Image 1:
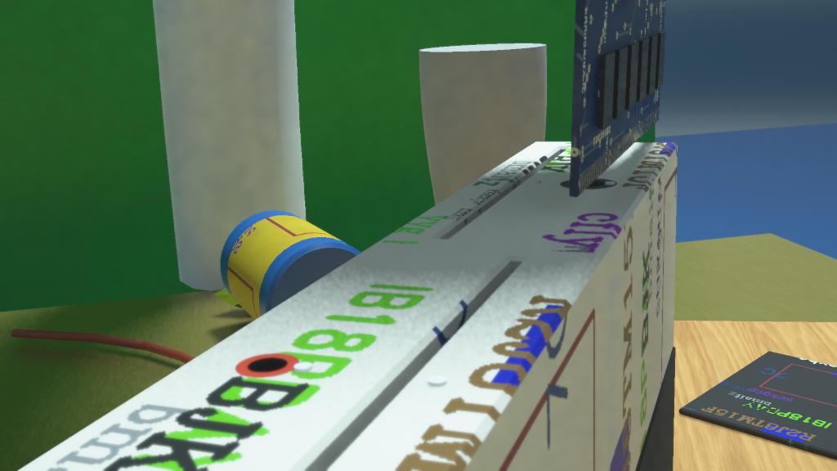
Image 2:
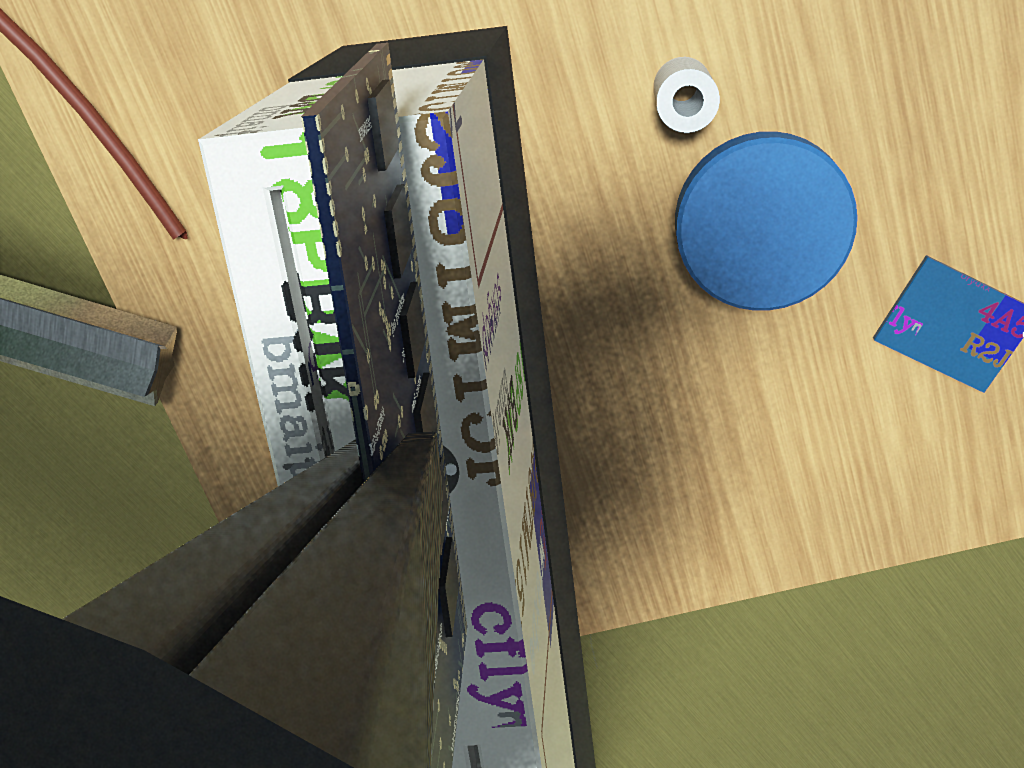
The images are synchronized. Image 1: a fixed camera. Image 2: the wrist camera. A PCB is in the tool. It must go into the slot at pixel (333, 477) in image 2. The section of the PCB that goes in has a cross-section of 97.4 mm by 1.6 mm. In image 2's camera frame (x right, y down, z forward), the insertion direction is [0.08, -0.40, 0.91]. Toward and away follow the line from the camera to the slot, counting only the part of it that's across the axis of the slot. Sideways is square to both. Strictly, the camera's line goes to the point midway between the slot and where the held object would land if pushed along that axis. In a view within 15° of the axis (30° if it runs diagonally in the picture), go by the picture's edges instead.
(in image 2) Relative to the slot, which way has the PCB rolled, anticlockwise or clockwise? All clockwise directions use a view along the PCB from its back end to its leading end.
clockwise
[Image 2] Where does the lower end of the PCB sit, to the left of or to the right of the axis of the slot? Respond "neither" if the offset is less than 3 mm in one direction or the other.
right
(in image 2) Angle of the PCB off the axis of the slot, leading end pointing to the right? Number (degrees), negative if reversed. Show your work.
Leading end at x=427, y=366
20 mm back along its center line: x=413, y=422
If it were straight, that would be at x=407, y=421
The difference has a component of 6.1 px to the right
At about 7.18 px/mm, that's 6.1 / 7.18 = 0.8 mm
Its back end leans asin(0.8 / 20) = 2° that way, so its leading end points to the left
So: -2
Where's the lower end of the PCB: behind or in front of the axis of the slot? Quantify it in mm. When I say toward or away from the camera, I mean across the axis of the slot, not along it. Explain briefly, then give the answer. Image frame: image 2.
Image 2: leading end at x=427, y=366, slot at x=333, y=477
Image 1: leading end at x=623, y=150, slot at x=515, y=182
Let g be the gap along the axis, d the offset away from image 2's camera, and s the offset to the right in image 2
s ≈ 7.0 mm
In image 2 it looks -21.5 mm out along the axis: 0.51 g + 0.86 d - 0.03 s = -21.5
In image 1 it looks 6.3 mm out along the axis: 0.98 g - 0.13 d - 0.13 s = 6.3
Solving: g = 3.8 mm, d = -27.0 mm
So: in front, 27.0 mm
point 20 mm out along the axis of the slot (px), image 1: x=513, y=87
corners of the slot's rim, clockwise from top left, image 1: x=439, y=234, x=558, y=147, x=565, y=147, x=450, y=234
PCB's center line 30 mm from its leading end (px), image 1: x=629, y=13
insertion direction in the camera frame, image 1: [0.05, 0.97, 0.24]
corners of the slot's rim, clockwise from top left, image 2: x=271, y=206, x=283, y=204, x=385, y=702, x=375, y=702
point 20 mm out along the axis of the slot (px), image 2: x=305, y=539
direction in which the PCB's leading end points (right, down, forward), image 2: [0.03, -0.41, 0.91]
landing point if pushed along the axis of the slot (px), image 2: x=430, y=357
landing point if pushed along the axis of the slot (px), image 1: x=622, y=167
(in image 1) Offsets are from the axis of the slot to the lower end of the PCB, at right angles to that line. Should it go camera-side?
Yes.
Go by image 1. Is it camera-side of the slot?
No.
